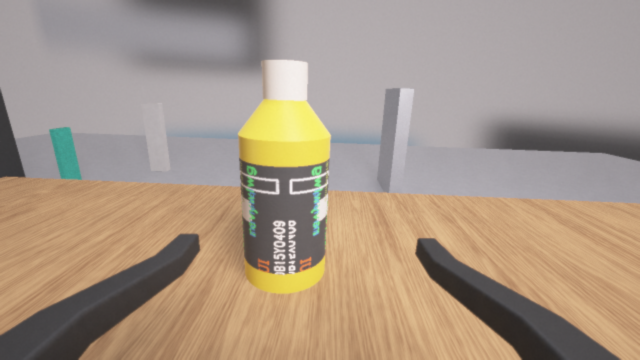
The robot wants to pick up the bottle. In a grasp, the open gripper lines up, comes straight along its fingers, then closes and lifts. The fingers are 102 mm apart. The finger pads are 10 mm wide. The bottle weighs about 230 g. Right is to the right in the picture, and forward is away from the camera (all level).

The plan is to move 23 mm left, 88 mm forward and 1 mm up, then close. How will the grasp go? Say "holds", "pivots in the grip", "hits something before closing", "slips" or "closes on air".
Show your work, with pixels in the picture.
Open fingertips: (216, 182) and (350, 185)
Their height above the table: 61 mm
Way in: clear.
The fingers overlap it by 49 mm from their tips.
Width at the pads: 59 mm
Once gripped, the pads press on it about 5° from head-on.
Weight: about 230 g
Center of mass: (285, 193)
The pads can hold that.
Answer: holds
